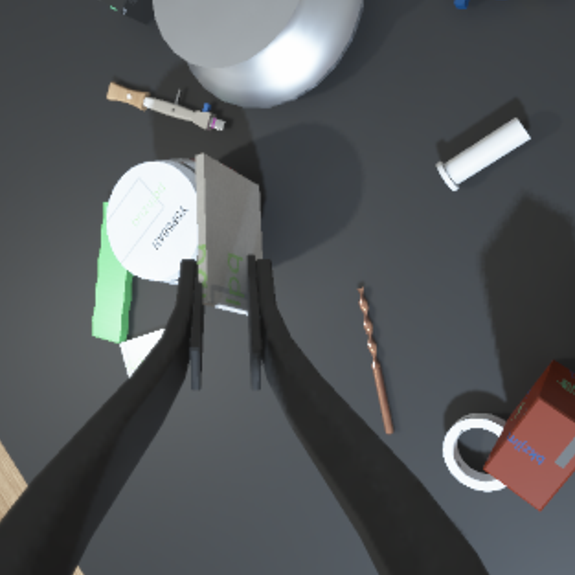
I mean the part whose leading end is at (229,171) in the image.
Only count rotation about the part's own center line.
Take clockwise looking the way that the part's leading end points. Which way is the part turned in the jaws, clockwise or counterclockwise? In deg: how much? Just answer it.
counterclockwise, 31.9°
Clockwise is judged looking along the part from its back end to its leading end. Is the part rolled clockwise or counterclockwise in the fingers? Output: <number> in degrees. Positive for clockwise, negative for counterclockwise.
-31.9
